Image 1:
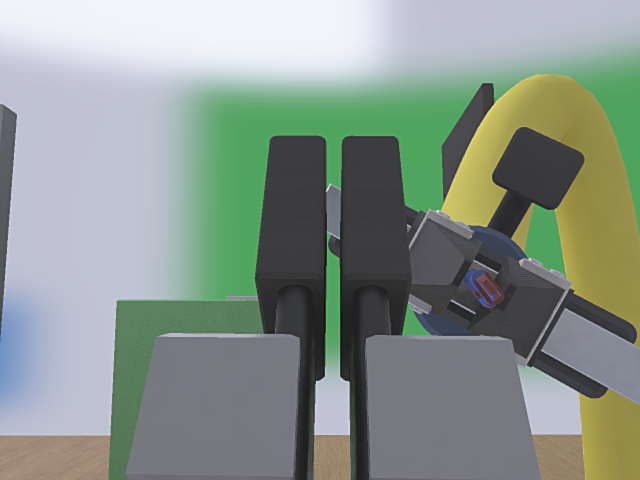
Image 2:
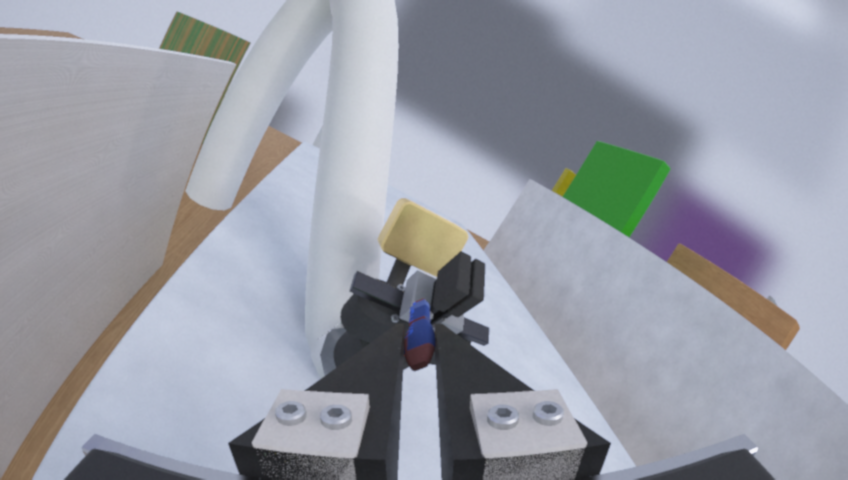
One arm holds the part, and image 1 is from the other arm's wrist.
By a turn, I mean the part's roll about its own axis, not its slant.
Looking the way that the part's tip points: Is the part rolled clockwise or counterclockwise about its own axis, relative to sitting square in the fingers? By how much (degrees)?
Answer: 24.2° counterclockwise

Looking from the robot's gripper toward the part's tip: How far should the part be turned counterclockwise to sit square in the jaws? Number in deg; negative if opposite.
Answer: -24.2

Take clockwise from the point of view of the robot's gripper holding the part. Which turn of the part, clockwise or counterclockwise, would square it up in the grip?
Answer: clockwise

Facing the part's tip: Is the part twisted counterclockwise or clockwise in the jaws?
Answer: clockwise
